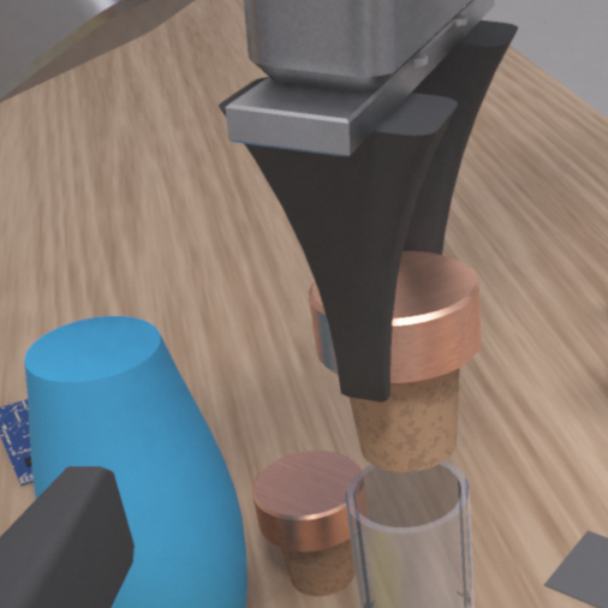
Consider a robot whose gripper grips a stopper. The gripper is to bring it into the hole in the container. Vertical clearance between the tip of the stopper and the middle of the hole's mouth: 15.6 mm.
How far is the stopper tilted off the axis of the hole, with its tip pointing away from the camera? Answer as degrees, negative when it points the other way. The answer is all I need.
-3
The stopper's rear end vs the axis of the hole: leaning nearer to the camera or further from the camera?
Further
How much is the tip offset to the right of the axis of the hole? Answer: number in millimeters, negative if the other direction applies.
1.5
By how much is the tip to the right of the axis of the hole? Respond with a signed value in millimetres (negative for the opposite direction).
1.5
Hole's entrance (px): x=407, y=492
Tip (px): x=409, y=444
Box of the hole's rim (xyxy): [353, 459, 461, 527]
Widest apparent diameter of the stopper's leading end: 95 px
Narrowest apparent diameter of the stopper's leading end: 52 px
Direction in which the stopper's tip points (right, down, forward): [0.02, 0.84, 0.55]
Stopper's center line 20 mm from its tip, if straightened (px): x=403, y=378
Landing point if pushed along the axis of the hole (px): x=413, y=491
